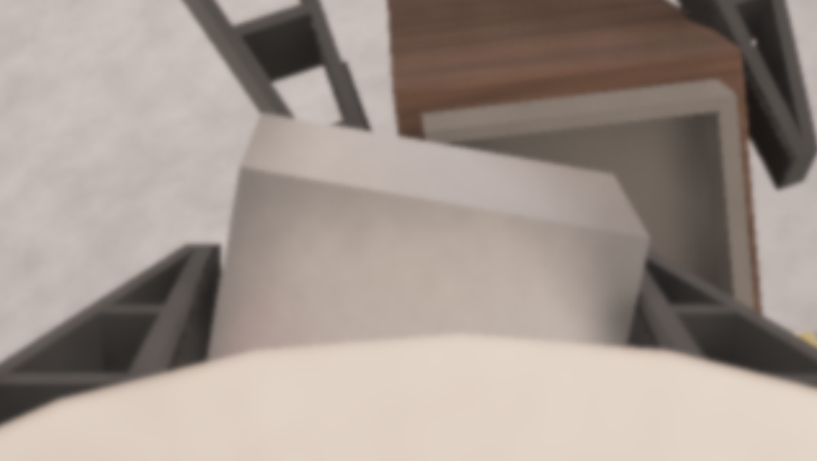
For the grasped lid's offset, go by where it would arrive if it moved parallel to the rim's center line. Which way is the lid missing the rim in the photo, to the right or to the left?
It's missing it to the left.
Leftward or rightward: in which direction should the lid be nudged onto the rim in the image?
Rightward
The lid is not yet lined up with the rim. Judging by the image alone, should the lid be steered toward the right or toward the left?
Toward the right
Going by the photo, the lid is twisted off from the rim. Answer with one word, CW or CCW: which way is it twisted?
CW
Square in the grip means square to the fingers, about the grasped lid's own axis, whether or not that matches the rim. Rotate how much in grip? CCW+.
+10°
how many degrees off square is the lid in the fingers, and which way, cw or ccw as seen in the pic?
10° cw
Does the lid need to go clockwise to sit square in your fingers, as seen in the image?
No
